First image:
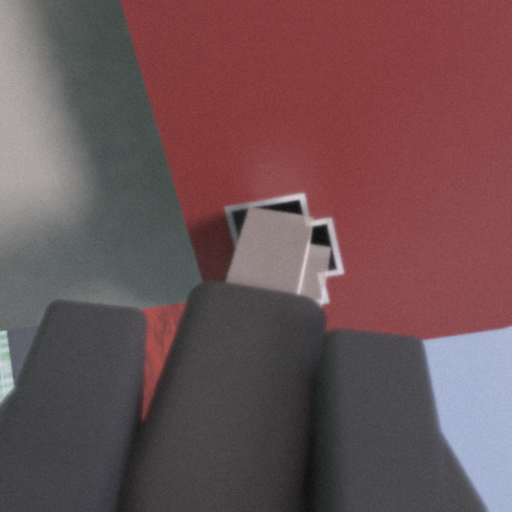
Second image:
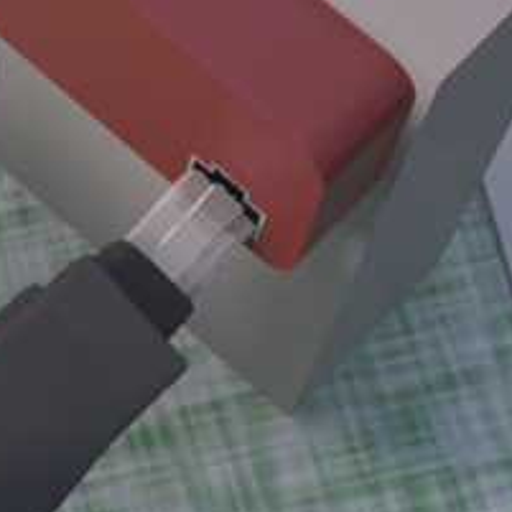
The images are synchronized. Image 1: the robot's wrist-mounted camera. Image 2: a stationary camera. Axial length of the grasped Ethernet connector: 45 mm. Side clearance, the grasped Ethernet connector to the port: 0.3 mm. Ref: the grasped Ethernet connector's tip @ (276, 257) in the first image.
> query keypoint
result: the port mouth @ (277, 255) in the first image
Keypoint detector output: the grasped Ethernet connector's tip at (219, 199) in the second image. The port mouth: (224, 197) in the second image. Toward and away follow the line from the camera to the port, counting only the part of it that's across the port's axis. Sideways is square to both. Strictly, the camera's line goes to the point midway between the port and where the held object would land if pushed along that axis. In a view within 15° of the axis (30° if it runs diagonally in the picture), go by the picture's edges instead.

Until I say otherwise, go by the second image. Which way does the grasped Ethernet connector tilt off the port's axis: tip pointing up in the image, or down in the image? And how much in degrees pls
up, 3 degrees
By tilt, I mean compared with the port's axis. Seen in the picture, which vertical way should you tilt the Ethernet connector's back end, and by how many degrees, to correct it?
Up, 3°
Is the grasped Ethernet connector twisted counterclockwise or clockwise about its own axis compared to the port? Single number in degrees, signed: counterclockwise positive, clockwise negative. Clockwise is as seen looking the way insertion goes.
-18
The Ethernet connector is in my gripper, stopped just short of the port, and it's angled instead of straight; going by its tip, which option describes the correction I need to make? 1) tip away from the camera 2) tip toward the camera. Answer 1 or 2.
1
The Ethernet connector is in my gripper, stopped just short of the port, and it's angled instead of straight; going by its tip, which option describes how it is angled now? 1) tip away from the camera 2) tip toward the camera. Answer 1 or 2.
2
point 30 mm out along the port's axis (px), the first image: (261, 446)
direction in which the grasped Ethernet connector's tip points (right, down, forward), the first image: [0.17, -0.51, 0.84]
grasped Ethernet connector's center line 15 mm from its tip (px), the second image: (150, 276)
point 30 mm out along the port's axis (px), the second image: (80, 339)
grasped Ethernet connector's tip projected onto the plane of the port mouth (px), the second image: (223, 196)
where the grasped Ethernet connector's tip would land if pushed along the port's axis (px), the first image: (276, 253)
